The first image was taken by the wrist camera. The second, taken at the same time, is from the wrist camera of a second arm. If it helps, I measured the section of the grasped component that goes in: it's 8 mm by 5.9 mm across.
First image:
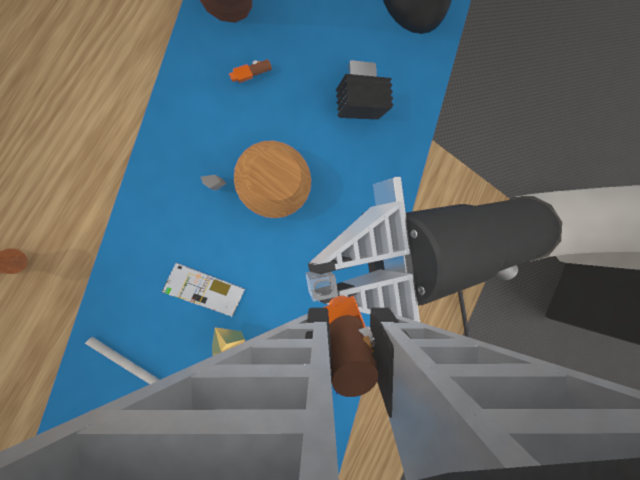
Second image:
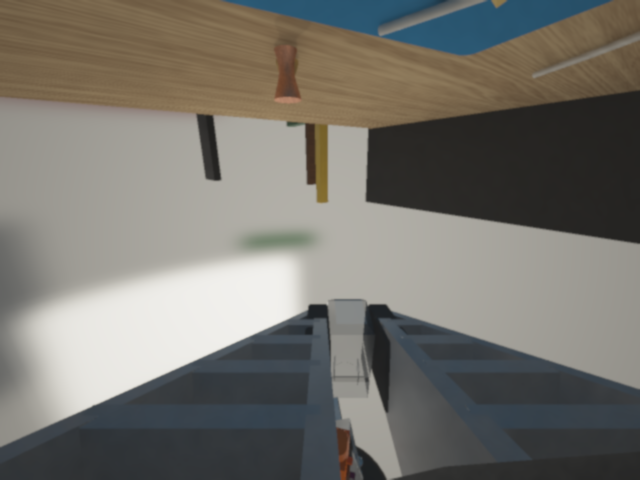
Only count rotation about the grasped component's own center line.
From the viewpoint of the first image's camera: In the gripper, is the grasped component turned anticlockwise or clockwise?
anticlockwise

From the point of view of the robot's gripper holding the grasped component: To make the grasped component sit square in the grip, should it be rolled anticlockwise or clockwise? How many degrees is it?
clockwise, 22 degrees

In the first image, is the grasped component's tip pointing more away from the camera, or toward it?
away

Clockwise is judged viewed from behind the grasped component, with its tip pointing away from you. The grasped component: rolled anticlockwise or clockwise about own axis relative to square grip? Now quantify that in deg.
anticlockwise, 22 degrees
